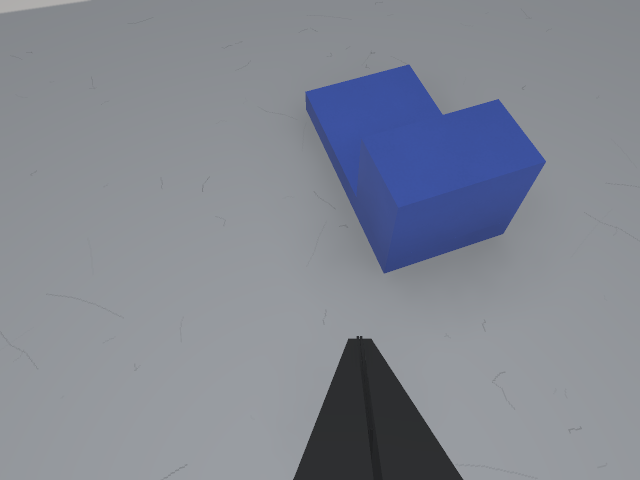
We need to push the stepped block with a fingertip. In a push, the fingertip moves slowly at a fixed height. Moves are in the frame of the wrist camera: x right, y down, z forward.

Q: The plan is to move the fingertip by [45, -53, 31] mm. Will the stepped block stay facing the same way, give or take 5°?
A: No

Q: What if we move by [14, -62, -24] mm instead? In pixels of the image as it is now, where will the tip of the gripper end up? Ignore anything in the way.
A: [416, 149]
